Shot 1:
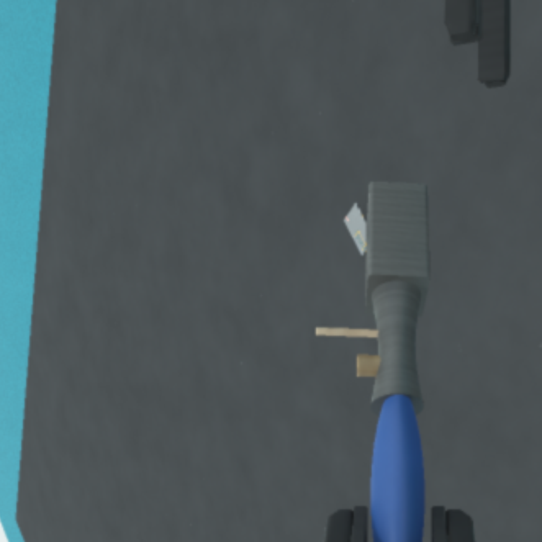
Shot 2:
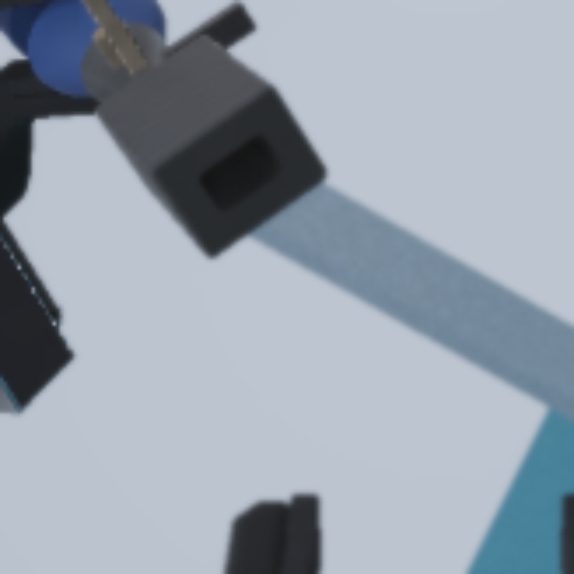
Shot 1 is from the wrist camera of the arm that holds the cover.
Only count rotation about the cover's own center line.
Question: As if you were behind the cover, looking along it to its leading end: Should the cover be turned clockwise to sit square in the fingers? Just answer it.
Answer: No
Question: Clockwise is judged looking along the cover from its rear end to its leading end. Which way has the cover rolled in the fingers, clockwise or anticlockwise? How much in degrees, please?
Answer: 5.1° clockwise
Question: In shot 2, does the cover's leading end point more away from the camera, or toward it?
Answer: Toward
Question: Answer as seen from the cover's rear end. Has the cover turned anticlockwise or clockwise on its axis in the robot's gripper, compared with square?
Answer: Clockwise
